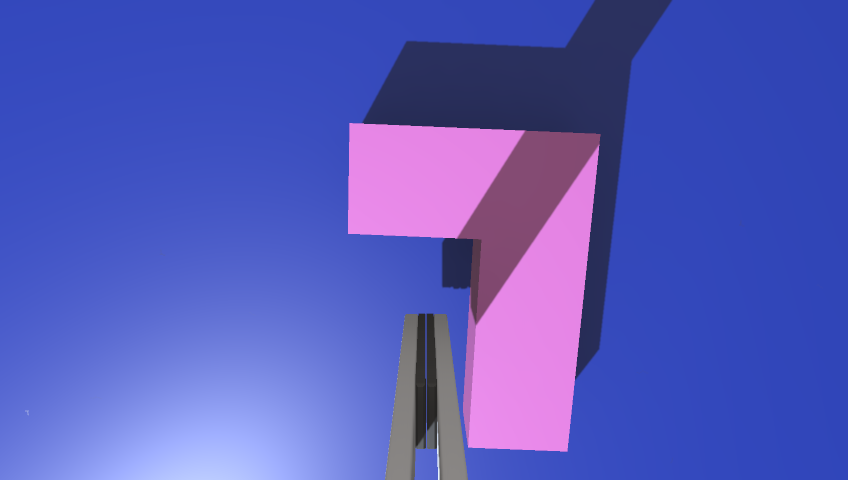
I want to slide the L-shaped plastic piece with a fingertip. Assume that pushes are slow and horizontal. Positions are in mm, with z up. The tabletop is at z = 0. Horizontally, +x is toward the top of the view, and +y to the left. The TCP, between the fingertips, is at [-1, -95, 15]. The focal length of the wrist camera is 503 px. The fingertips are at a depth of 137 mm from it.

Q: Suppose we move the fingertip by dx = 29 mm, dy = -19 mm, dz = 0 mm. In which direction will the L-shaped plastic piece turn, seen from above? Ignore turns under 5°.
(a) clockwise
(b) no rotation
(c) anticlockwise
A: b

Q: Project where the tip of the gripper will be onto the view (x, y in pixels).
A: [496, 232]

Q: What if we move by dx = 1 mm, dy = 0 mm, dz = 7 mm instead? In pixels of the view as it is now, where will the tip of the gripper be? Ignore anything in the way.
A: [426, 342]

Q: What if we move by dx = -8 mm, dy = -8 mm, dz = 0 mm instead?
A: [456, 365]
